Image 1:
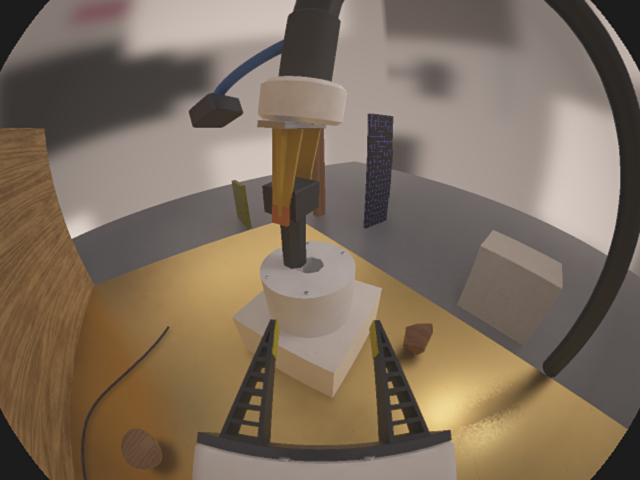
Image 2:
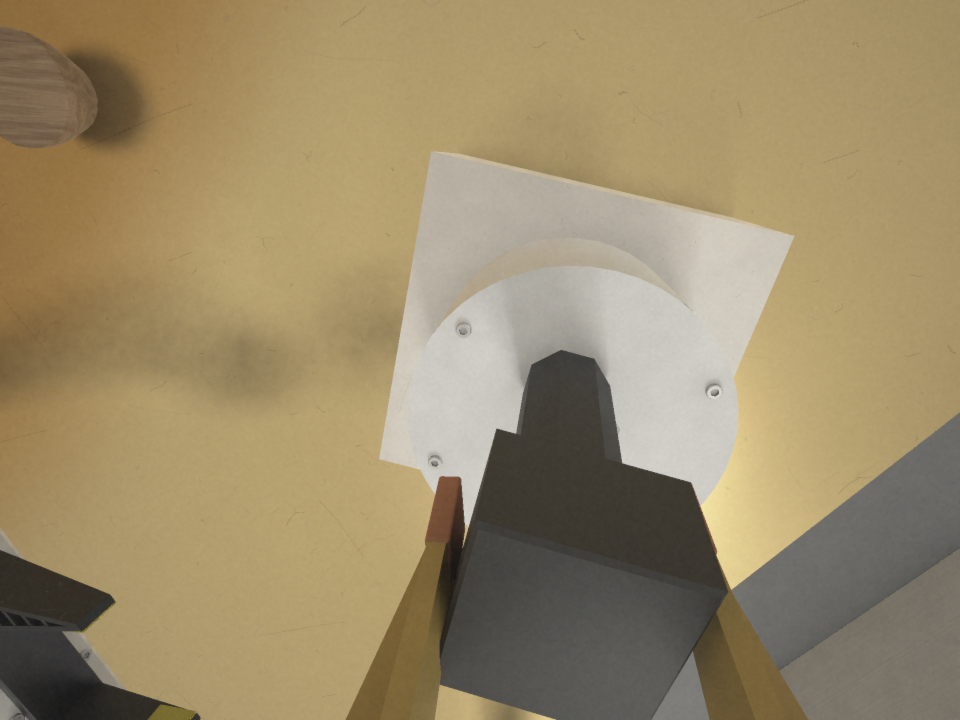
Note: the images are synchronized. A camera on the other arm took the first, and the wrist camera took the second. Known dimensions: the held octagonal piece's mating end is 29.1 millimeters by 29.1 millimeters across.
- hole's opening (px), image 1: (309, 264)

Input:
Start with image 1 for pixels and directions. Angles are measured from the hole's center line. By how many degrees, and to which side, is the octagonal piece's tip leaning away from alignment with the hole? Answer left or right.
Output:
2 degrees, left

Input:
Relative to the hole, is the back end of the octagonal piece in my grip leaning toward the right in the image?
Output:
Yes
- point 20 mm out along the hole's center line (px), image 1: (308, 251)
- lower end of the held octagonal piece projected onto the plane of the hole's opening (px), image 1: (294, 263)

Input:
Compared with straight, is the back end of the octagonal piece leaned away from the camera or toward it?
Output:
Toward the camera

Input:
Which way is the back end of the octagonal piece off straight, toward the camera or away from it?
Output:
Toward the camera, by 3°.
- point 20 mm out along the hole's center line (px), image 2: (571, 462)
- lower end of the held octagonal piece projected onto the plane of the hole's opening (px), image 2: (565, 386)
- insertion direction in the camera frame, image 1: [0.03, 0.87, 0.49]

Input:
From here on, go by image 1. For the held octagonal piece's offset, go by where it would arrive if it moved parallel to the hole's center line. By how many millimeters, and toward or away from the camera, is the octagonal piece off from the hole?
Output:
6 mm away from the camera.

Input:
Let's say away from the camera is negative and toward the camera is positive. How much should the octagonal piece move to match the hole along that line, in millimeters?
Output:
+6 mm
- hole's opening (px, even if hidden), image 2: (568, 434)
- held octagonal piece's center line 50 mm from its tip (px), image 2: (564, 470)
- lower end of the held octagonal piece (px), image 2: (565, 389)
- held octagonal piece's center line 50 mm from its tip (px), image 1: (292, 227)
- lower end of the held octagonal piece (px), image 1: (294, 261)
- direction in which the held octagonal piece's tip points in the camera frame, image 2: [0.15, -0.40, 0.90]

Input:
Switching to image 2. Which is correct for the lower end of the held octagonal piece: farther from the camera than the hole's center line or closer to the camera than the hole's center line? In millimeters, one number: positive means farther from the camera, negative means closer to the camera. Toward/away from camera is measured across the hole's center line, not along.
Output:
-20

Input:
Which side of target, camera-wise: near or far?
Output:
Near.
